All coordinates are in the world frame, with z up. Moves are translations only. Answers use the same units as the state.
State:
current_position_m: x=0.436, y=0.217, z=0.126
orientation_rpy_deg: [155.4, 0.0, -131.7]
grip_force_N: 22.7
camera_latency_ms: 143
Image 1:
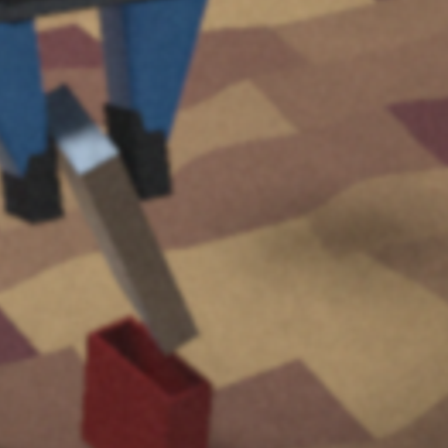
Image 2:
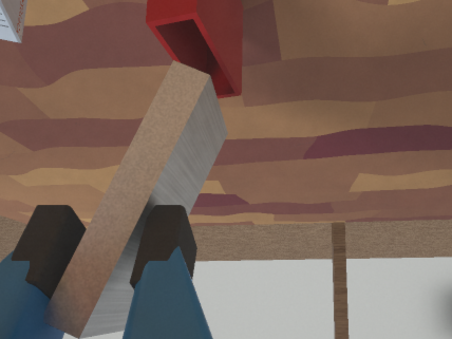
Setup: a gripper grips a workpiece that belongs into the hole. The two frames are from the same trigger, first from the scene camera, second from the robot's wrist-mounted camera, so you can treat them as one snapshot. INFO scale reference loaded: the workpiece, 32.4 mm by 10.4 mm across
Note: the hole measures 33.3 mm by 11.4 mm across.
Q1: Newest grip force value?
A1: 22.7 N
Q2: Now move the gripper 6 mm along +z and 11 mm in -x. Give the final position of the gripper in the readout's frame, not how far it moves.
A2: x=0.425, y=0.217, z=0.132
